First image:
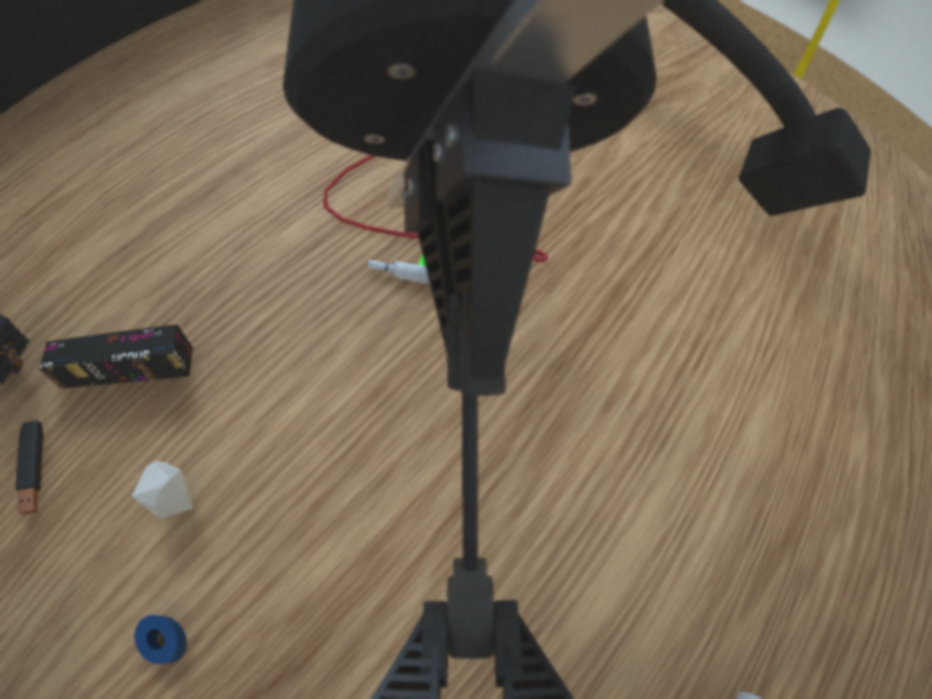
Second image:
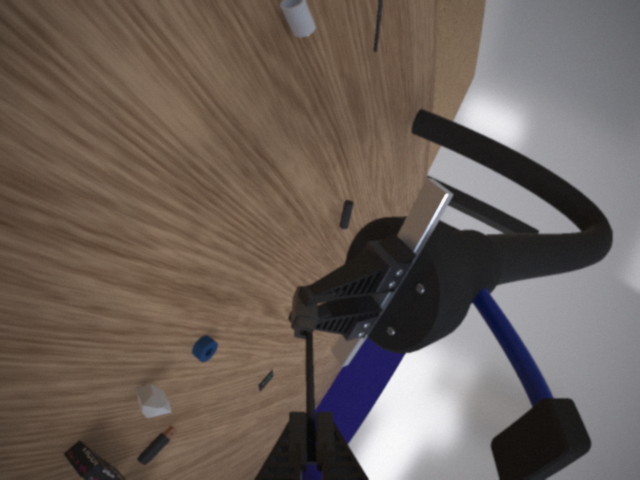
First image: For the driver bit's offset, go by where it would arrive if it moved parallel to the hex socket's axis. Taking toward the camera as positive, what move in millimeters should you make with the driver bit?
-2 mm
